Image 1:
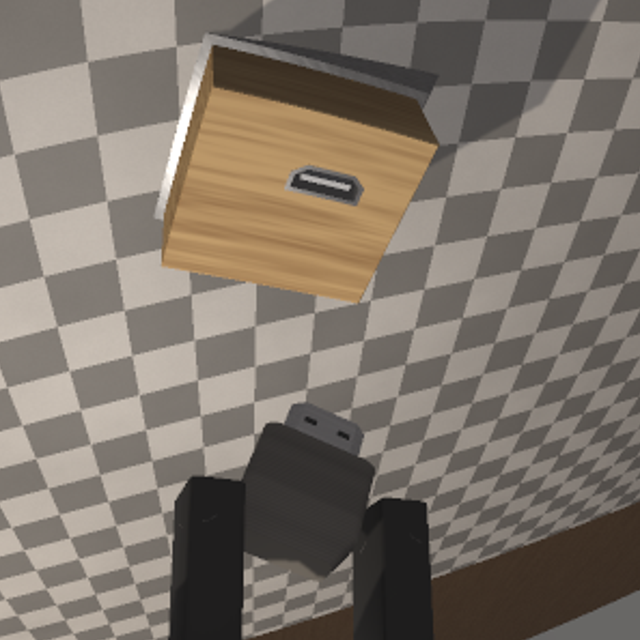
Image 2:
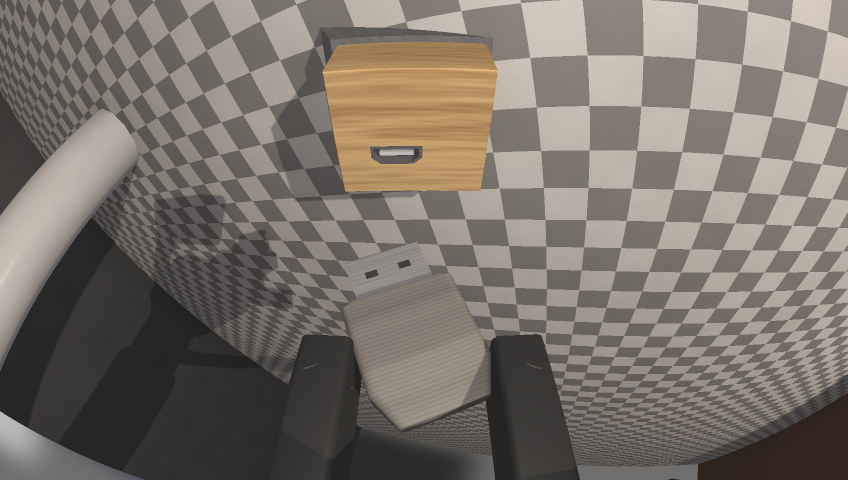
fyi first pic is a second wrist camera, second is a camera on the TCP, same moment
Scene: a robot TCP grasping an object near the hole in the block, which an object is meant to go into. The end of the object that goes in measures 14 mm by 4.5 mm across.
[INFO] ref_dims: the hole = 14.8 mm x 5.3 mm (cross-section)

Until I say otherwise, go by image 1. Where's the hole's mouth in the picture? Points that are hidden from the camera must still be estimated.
(326, 184)
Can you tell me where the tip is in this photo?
(327, 420)
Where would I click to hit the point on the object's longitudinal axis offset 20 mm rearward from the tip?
(301, 501)
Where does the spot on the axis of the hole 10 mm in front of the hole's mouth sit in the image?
(332, 209)
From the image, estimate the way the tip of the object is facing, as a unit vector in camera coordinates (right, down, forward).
[0.25, -0.67, 0.70]
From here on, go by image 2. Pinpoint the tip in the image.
(382, 258)
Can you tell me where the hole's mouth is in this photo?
(396, 155)
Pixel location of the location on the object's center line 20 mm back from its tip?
(419, 351)
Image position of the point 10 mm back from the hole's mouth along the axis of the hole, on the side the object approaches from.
(394, 174)
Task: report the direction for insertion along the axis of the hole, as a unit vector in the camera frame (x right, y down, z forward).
[0.00, -0.78, 0.63]
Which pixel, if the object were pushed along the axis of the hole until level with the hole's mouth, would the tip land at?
(396, 112)
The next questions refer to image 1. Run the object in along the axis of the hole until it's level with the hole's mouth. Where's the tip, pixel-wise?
(298, 242)
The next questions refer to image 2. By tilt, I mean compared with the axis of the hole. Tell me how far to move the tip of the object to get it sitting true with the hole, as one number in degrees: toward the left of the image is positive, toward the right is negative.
-21.0°
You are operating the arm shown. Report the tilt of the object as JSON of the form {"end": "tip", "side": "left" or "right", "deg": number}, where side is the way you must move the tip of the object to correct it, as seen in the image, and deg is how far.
{"end": "tip", "side": "right", "deg": 21.0}
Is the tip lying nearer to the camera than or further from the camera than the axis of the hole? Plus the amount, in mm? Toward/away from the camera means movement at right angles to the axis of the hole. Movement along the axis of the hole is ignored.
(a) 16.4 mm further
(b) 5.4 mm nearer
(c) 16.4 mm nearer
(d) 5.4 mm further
c
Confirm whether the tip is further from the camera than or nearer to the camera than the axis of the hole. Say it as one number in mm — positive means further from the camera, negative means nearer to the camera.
-16.4
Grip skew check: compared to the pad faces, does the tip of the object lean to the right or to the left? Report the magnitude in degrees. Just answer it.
21.0° left
